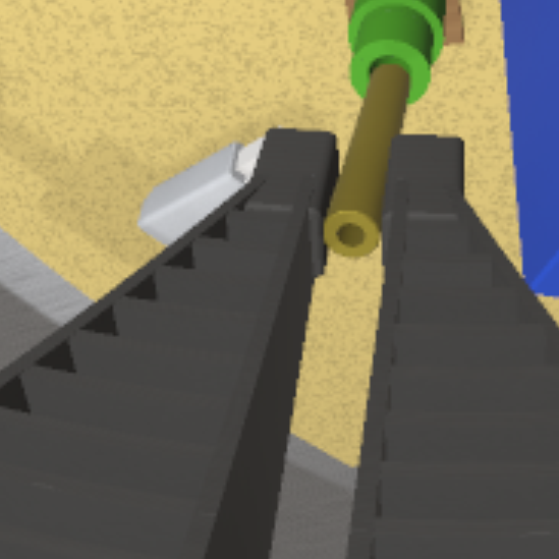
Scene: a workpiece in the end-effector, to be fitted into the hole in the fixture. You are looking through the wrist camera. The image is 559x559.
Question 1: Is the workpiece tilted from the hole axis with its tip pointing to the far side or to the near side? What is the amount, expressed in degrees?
8 degrees to the far side

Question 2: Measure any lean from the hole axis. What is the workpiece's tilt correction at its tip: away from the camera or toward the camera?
The tip needs 8° toward the camera.

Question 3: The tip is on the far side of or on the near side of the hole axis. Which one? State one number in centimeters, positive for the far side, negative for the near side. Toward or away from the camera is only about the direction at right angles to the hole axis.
-0.1

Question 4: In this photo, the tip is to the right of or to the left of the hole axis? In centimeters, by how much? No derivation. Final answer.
0.0 cm

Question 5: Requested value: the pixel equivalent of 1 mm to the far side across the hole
4.6

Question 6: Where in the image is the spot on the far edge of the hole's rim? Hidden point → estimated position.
[387, 92]

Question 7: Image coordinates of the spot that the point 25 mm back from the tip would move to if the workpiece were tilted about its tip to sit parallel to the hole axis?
[379, 154]

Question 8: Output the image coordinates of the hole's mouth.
[389, 74]

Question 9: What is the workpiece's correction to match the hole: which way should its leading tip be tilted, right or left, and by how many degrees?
Left, 2 degrees

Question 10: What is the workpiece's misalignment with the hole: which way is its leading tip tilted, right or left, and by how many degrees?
Right, 2 degrees

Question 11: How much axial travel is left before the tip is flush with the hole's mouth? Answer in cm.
0.4 cm

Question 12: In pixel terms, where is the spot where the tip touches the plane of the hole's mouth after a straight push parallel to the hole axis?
[392, 70]

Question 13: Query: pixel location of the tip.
[390, 81]

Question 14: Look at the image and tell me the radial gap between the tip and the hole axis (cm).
0.1
